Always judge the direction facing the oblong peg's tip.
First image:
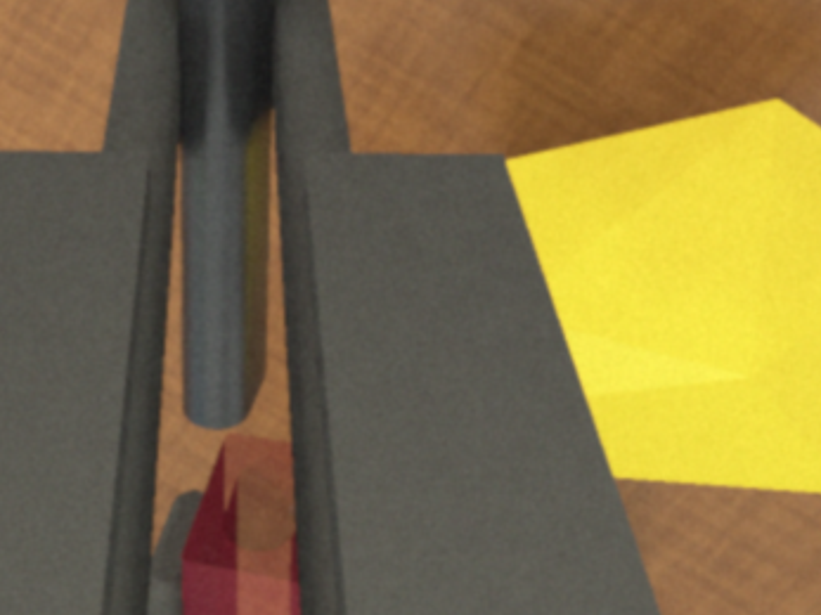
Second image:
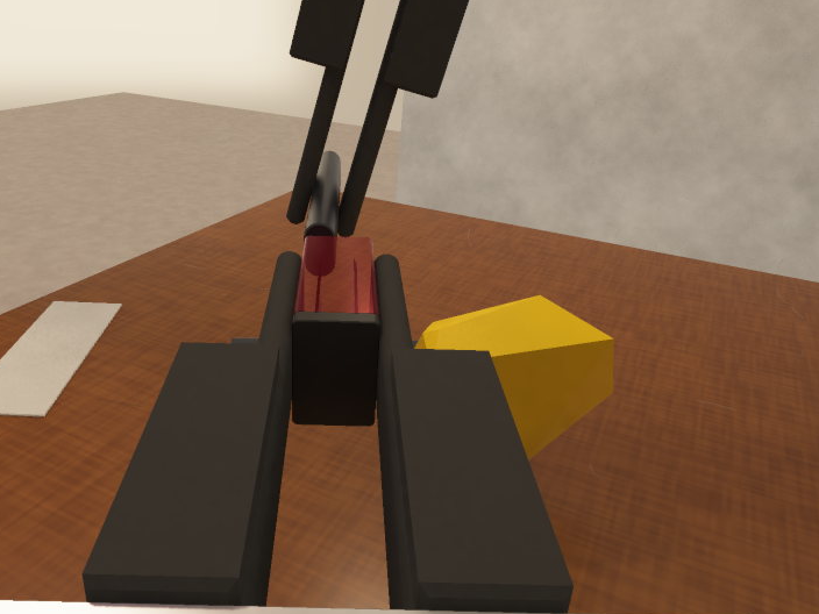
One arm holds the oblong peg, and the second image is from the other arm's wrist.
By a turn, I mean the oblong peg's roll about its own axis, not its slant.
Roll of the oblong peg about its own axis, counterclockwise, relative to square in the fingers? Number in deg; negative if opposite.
16
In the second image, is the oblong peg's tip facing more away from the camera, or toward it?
toward
